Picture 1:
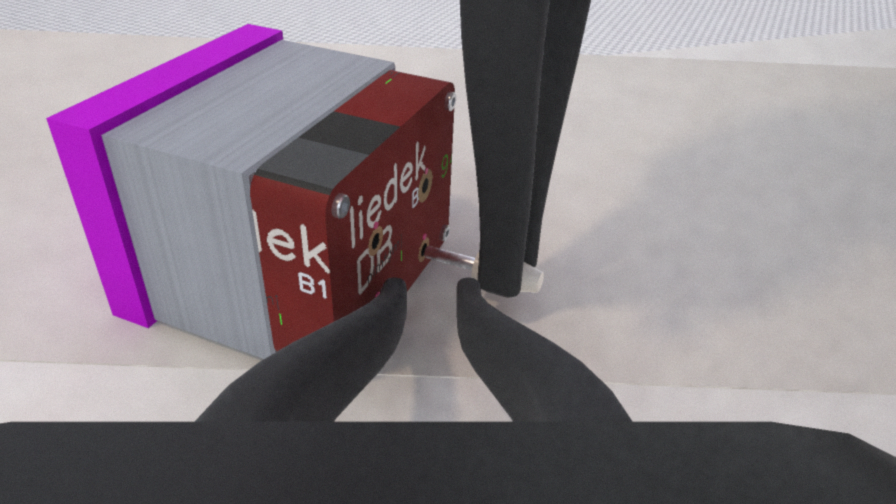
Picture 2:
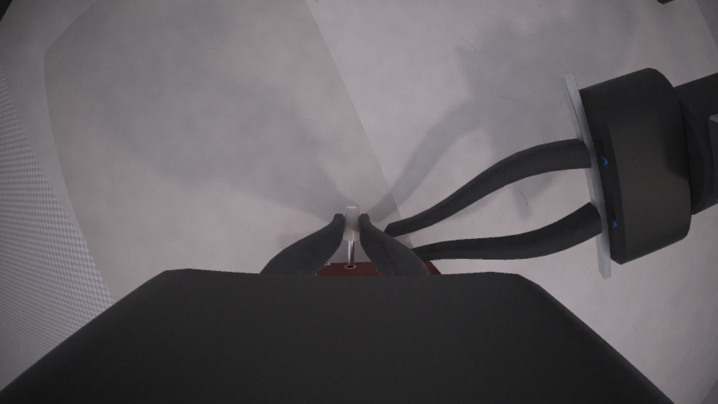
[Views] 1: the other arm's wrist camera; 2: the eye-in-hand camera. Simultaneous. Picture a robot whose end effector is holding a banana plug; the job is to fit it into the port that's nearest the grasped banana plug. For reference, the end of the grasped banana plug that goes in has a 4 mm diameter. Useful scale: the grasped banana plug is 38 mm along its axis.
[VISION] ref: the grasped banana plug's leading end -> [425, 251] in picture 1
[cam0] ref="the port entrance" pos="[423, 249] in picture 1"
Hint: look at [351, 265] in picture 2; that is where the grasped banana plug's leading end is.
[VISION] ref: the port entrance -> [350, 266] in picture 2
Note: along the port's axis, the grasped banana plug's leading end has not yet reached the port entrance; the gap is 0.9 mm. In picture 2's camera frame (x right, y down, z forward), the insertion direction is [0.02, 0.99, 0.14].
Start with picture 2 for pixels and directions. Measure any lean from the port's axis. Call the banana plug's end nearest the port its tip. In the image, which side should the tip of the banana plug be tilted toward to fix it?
Right
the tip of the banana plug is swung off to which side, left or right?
left
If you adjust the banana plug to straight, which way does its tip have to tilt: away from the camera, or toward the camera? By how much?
Toward the camera, 3 degrees
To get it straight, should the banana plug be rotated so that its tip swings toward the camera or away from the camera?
Toward the camera
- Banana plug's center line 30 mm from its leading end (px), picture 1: [514, 275]
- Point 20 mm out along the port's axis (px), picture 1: [482, 266]
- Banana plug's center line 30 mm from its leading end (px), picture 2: [351, 220]
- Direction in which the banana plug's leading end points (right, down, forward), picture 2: [-0.02, 0.98, 0.18]
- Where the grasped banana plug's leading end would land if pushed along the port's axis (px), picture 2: [351, 266]
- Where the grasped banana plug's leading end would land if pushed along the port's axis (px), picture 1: [423, 250]
